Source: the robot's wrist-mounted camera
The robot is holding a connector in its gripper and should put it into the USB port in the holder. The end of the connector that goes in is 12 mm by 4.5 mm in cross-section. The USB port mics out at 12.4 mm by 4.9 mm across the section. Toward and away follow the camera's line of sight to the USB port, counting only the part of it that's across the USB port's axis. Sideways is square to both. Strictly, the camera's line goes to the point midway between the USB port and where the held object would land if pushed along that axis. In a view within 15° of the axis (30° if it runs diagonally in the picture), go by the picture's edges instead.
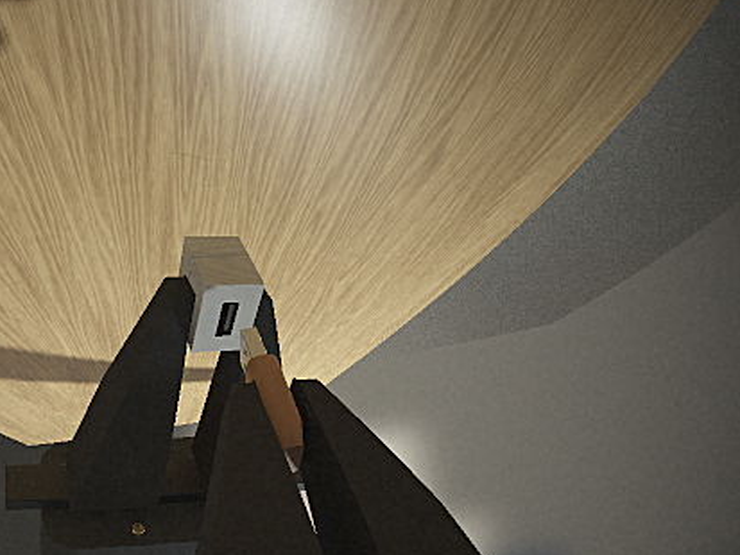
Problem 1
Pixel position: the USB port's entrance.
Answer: [227, 319]

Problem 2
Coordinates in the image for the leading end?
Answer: [247, 343]

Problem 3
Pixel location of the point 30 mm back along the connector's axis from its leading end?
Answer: [280, 432]

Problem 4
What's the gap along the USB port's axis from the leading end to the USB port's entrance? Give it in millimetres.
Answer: 7.7 mm

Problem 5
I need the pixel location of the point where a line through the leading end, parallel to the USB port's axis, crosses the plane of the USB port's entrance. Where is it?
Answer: [239, 324]

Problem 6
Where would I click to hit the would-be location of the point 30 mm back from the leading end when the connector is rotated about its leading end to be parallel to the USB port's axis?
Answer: [282, 431]

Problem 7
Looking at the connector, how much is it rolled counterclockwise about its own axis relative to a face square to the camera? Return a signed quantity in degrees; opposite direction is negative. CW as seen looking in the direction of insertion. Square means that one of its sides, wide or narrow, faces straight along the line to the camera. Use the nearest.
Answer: -15.9

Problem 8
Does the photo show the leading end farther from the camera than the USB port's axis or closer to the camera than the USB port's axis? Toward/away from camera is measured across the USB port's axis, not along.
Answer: farther

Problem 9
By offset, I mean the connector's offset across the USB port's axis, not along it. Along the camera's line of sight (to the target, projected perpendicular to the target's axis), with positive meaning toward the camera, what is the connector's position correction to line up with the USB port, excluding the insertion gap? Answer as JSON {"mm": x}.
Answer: {"mm": 3.6}

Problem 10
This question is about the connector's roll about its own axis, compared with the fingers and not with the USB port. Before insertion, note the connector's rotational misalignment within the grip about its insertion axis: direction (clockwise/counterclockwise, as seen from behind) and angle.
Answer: Counterclockwise, 12.5°

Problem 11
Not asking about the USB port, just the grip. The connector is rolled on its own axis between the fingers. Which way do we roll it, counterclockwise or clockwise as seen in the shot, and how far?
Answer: Clockwise, 12.5°

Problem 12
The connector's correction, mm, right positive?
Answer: -2.8 mm

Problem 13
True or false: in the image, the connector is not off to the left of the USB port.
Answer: True

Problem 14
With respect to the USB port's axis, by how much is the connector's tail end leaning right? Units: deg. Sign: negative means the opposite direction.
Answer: -1.3

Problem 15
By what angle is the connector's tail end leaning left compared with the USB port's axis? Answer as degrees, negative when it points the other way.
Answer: 1.3

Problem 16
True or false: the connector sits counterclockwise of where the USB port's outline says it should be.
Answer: True.

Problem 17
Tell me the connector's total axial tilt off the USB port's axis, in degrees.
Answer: 1.3°
